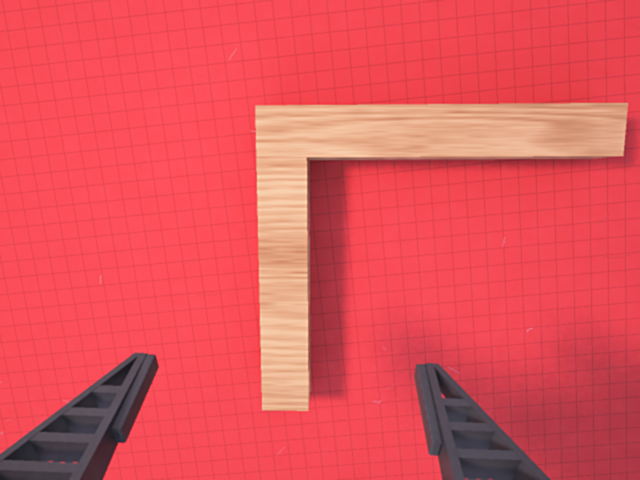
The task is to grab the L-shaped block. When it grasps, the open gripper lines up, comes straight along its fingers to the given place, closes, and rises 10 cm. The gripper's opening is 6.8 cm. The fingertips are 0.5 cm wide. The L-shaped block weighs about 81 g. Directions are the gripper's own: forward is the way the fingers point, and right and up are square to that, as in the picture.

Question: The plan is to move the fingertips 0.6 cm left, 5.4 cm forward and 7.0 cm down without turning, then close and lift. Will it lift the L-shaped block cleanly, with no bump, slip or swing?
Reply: Yes.

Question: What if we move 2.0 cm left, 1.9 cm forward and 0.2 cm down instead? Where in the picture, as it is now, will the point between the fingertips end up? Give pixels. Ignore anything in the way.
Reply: (226, 317)

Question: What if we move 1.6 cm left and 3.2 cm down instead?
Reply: (236, 433)

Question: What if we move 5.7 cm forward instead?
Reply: (300, 245)
